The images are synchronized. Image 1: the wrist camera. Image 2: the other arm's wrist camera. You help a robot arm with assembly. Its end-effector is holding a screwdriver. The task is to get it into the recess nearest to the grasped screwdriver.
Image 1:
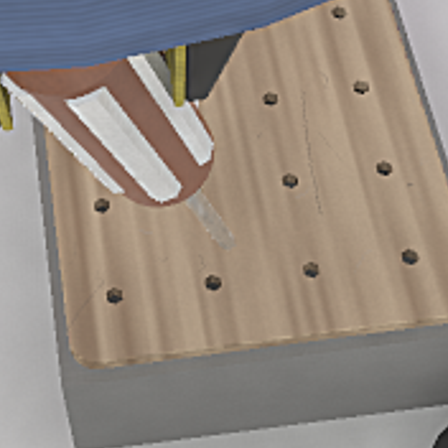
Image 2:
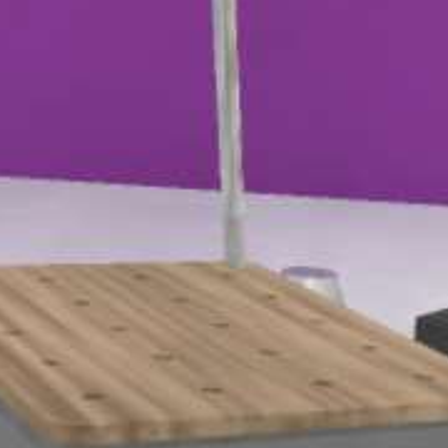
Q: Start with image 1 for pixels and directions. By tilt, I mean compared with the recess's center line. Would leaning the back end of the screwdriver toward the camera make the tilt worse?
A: Yes
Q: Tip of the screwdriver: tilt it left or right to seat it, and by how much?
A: Left by 9°
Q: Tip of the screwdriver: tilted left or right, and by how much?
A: Right by 9°
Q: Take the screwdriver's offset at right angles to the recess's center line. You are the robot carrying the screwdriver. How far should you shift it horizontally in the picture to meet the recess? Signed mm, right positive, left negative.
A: -3 mm
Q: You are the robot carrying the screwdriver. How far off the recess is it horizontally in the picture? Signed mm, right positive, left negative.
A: +3 mm
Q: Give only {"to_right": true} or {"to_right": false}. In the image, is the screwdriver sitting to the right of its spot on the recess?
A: {"to_right": true}
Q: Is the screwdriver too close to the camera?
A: Yes.
